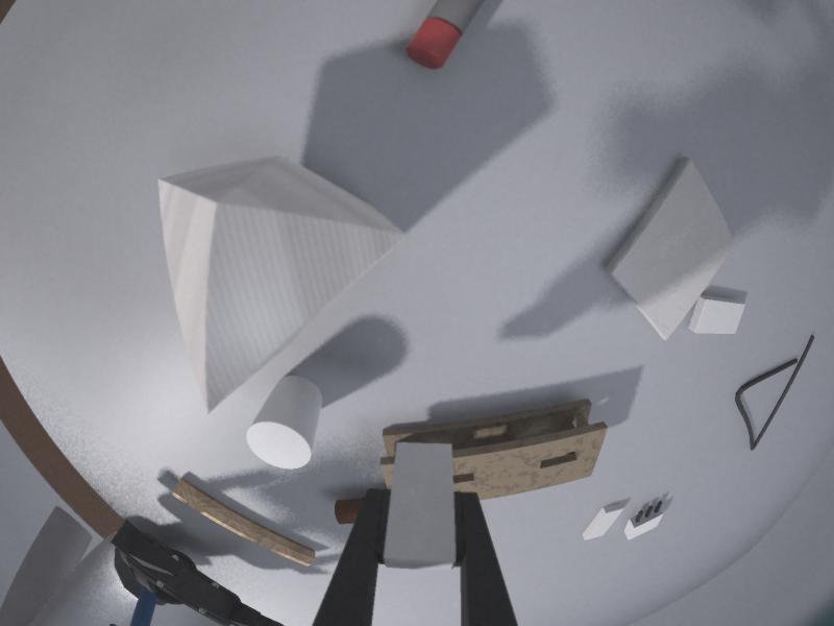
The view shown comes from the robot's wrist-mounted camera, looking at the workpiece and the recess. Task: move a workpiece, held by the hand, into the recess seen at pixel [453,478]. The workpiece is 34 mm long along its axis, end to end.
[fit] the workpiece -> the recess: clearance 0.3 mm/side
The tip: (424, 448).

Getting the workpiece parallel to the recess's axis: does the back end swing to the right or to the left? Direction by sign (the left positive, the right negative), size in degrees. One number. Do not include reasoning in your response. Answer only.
-5
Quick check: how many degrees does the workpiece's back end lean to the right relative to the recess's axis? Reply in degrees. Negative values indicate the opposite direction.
-5
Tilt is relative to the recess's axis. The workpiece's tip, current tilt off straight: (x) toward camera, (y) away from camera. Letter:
x
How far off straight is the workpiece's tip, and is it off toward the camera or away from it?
2°, toward the camera
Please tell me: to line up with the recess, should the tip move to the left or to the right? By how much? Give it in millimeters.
right, 8 mm
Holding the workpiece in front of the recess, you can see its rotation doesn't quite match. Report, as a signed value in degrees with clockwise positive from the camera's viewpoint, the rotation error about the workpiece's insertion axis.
+7 degrees
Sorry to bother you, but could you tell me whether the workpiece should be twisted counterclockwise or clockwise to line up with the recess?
Counterclockwise
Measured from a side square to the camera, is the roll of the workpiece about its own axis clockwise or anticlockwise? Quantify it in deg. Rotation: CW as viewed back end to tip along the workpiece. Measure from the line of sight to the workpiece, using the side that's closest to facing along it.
0°
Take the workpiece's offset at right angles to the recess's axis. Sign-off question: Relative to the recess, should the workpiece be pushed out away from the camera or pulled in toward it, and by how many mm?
Out away from the camera, 27 mm
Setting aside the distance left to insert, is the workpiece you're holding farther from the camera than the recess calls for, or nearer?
Nearer
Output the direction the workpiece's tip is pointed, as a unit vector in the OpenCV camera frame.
[0.04, -0.45, 0.89]
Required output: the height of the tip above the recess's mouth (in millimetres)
9 mm
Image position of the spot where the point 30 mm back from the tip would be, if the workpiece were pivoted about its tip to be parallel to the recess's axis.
(431, 547)
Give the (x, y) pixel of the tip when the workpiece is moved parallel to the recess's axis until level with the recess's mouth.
(422, 425)
